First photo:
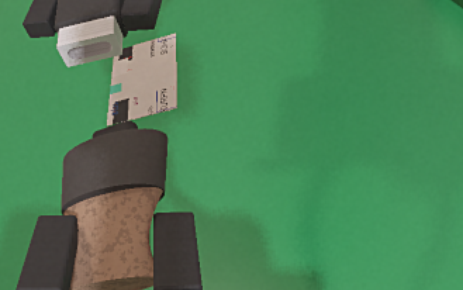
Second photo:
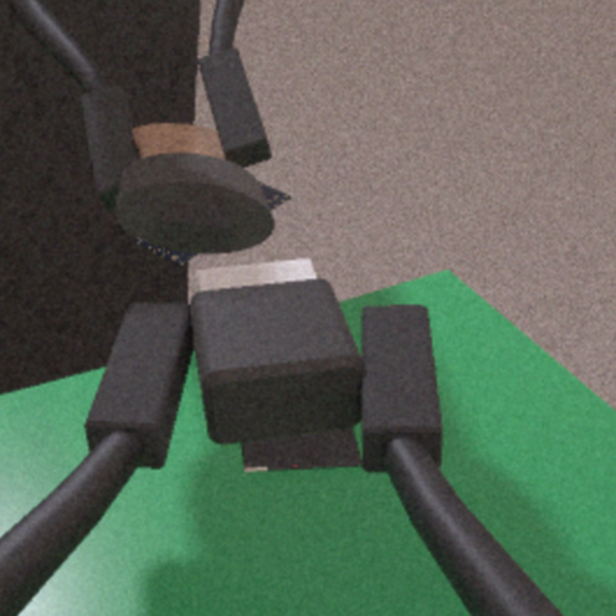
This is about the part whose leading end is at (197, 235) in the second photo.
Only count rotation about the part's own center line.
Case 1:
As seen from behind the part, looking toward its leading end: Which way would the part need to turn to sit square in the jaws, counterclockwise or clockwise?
clockwise
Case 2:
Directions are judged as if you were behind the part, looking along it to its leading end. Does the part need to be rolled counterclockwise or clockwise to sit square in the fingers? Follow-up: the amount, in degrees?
clockwise, 25.7°
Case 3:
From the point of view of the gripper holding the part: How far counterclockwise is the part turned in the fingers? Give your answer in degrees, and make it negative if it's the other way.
25.7
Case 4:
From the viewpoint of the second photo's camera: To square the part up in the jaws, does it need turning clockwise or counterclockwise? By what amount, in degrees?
counterclockwise, 25.7°
